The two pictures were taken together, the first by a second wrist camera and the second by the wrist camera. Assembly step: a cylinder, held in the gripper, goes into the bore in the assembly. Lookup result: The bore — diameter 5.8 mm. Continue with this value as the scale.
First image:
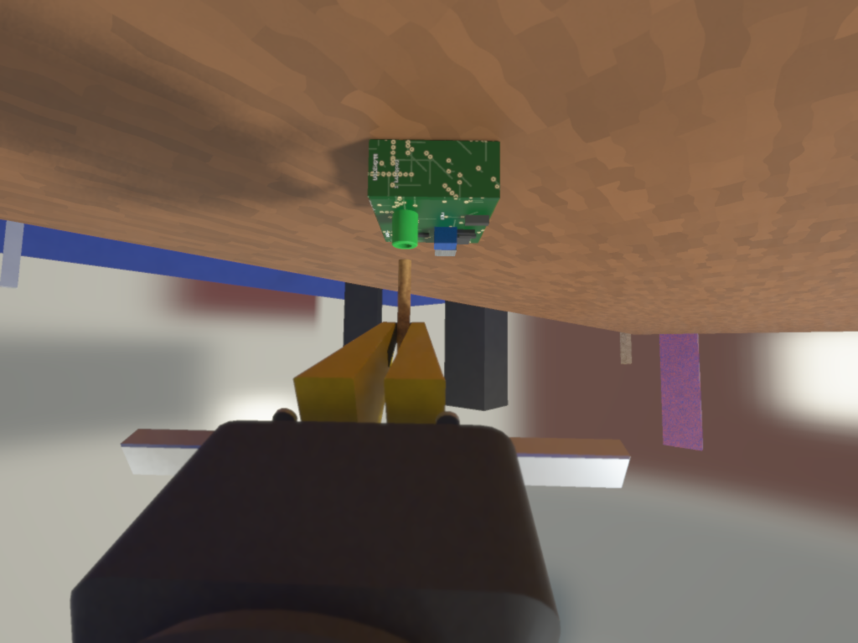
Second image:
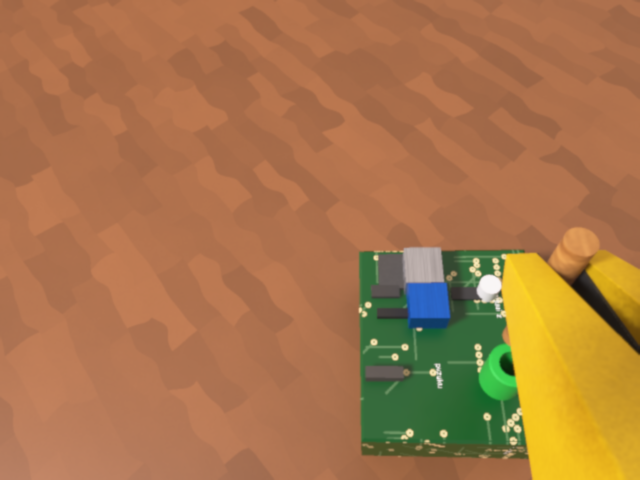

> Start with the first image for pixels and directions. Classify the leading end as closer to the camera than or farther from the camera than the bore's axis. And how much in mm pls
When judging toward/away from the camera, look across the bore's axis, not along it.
4.8 mm farther

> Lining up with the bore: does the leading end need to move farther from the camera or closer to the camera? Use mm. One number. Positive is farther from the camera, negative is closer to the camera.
-4.8

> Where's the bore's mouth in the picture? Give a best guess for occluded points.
(404, 245)

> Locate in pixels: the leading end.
(404, 260)

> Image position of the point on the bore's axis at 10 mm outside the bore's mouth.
(404, 270)

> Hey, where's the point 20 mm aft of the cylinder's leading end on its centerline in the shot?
(403, 309)

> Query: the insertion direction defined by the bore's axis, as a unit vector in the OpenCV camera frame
[0.01, -1.00, 0.08]

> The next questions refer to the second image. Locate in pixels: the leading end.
(514, 336)

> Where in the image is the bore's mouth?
(512, 363)

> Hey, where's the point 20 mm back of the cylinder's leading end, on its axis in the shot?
(540, 299)

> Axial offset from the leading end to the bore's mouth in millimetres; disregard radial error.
4.7 mm

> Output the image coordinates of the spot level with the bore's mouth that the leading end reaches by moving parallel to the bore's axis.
(509, 343)

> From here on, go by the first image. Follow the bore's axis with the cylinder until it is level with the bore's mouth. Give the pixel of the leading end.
(405, 249)
